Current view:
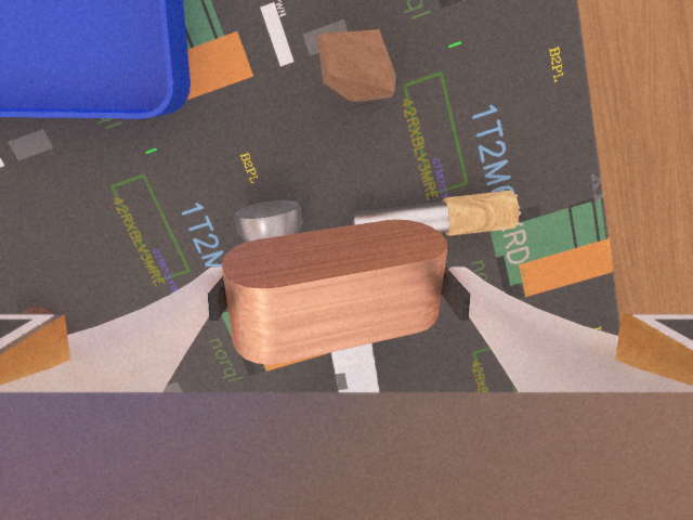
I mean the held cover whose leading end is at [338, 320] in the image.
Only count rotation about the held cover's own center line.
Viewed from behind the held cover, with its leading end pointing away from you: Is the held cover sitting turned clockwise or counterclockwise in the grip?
counterclockwise
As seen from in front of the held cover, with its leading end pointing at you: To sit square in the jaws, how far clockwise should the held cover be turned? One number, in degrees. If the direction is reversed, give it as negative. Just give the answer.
-18
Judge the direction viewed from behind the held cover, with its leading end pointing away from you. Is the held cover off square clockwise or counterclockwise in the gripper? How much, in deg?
counterclockwise, 18°
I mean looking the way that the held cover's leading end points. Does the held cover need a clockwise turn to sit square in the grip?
yes
